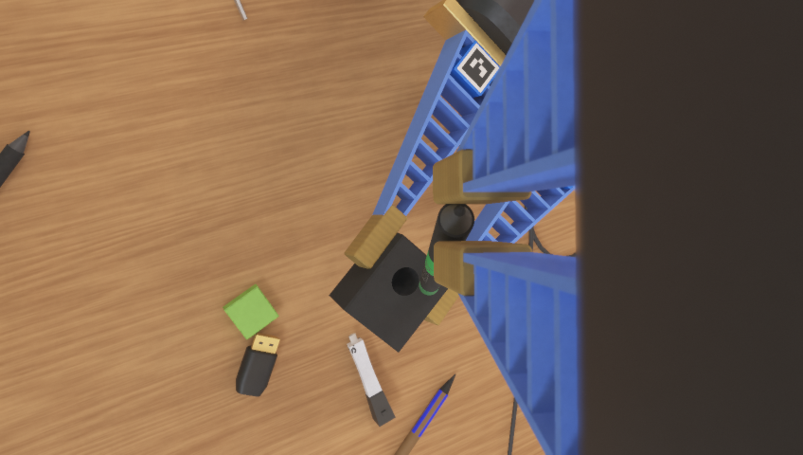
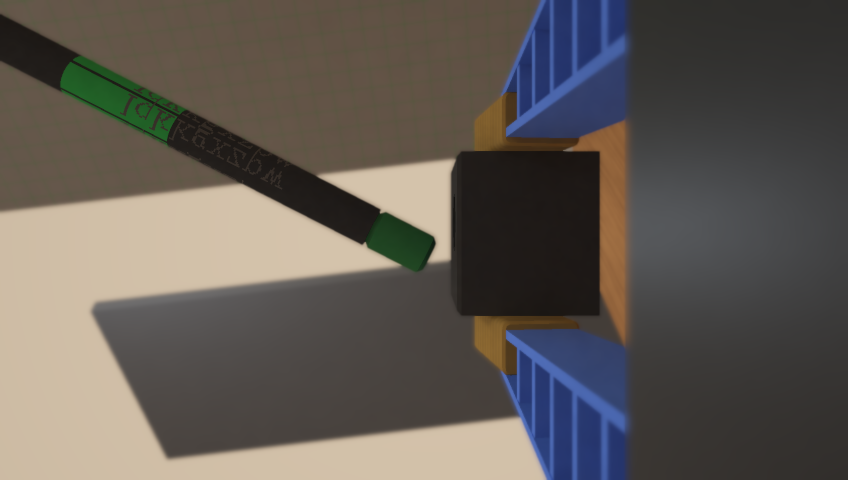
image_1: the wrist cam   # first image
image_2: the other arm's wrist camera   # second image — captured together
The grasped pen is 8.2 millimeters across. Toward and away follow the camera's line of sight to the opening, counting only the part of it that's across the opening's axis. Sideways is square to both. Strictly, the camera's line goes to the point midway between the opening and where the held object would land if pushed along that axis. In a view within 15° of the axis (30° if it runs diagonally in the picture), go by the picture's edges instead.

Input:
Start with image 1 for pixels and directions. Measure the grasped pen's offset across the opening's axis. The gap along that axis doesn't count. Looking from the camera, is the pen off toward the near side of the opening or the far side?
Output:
Far side

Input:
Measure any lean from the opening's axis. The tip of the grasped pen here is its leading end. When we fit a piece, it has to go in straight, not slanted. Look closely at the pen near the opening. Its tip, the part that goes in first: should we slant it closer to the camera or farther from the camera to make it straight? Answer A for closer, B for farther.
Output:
A

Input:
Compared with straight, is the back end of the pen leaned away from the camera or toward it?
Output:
Toward the camera

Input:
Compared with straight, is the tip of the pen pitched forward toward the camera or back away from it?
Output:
The tip is pitched back away from the camera.

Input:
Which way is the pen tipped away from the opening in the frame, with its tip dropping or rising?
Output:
dropping

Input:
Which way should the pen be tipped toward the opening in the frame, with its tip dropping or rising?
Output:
rising

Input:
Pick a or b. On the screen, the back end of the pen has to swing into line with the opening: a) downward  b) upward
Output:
a
